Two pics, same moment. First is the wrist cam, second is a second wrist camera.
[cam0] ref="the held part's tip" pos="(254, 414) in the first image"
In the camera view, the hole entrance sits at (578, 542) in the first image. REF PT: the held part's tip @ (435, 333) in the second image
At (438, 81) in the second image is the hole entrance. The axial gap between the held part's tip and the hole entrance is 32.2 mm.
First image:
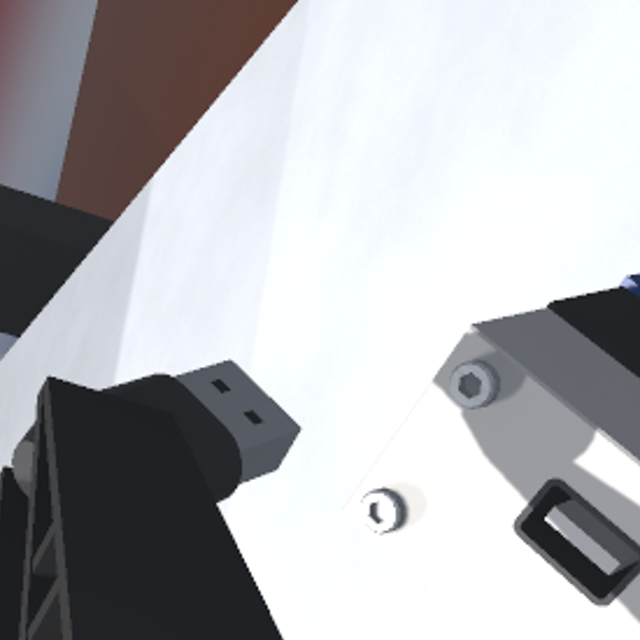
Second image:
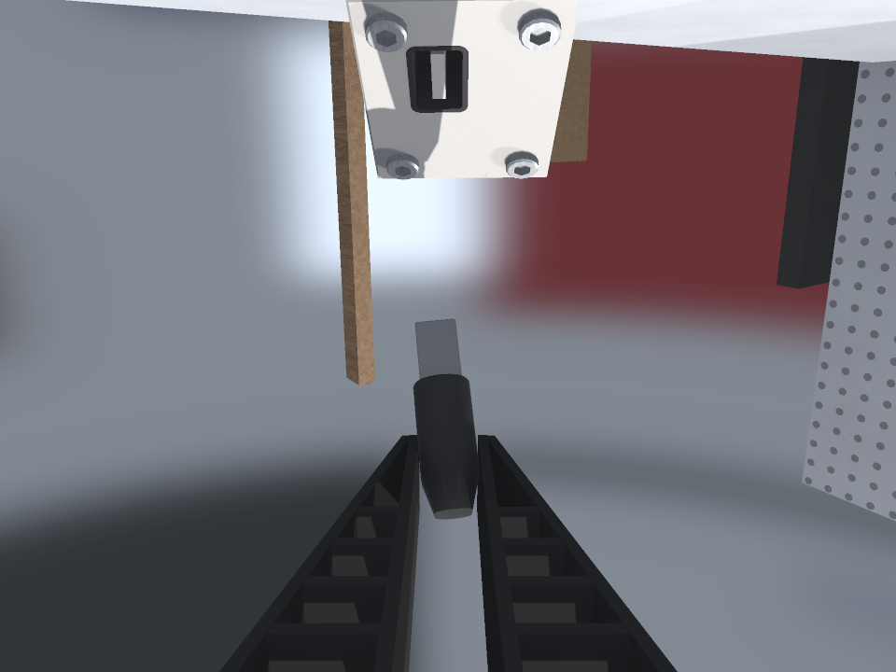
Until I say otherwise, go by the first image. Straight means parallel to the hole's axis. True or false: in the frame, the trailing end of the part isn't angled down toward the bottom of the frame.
False
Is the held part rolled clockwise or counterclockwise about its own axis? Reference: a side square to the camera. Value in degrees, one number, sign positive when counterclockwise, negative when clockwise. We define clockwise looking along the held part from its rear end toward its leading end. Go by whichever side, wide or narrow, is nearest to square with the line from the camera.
34
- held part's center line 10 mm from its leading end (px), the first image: (197, 433)
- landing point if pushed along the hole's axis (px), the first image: (401, 377)
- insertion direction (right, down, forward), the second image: [0.00, -0.92, 0.39]
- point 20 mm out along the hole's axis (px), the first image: (497, 579)
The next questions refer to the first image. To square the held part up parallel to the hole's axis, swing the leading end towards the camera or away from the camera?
away
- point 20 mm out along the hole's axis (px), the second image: (437, 182)
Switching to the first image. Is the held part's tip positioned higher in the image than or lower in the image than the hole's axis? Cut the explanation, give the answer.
higher
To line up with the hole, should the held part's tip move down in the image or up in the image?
down
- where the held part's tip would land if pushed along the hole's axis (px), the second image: (436, 189)
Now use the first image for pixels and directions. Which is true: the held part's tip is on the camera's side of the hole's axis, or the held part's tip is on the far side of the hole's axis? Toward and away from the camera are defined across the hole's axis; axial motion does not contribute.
far side
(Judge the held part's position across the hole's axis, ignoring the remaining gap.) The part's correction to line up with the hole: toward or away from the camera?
Toward
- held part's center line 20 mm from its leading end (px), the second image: (445, 436)
